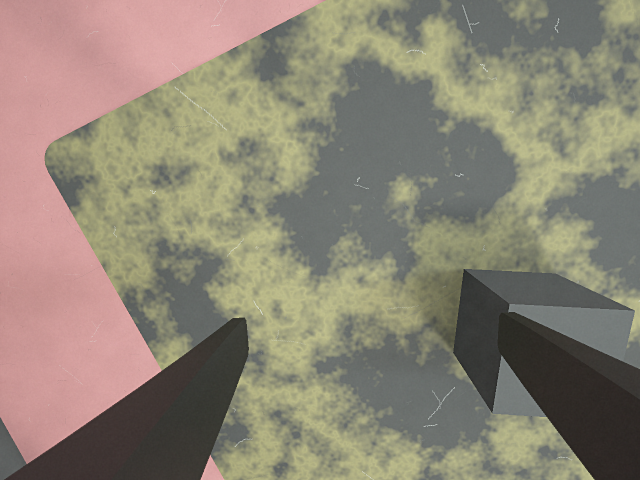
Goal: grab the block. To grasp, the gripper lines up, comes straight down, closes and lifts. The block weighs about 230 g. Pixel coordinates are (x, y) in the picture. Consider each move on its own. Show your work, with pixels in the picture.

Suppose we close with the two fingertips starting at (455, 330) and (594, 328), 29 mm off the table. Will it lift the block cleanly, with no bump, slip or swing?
Way in: clear.
The fingers overlap it by 36 mm from their tips.
Width at the pads: 63 mm
Once gripped, the pads press on it about 5° from head-on.
Weight: about 230 g
Center of mass: (527, 335), 3 mm horizontally from the middle of where it's gripped
The pads can hold that.
Answer: Yes.

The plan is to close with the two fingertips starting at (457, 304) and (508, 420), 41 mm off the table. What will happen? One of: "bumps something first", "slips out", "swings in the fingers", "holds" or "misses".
Way in: clear.
The fingers overlap it by 23 mm from their tips.
They meet a corner or a slope.
That's too steep for friction to hold.
Answer: slips out

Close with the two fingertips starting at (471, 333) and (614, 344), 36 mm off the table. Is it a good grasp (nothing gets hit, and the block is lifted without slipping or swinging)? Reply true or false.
Way in: clear.
The fingers overlap it by 28 mm from their tips.
Width at the pads: 61 mm
Once gripped, the pads press on it head-on.
Weight: about 230 g
Center of mass: (527, 335), 2 mm horizontally from the middle of where it's gripped
The pads can hold that.
Answer: true

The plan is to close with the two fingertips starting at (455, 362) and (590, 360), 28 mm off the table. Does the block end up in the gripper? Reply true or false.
Way in: clear.
The fingers overlap it by 36 mm from their tips.
Width at the pads: 62 mm
Once gripped, the pads press on it head-on.
Weight: about 230 g
Center of mass: (527, 335), 20 mm horizontally from the middle of where it's gripped
The pads can hold that.
Answer: true

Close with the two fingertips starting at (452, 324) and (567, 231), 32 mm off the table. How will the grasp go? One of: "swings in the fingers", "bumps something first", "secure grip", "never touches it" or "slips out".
Way in: clear.
The fingers overlap it by 32 mm from their tips.
They meet a corner or a slope.
That's too steep for friction to hold.
Answer: slips out
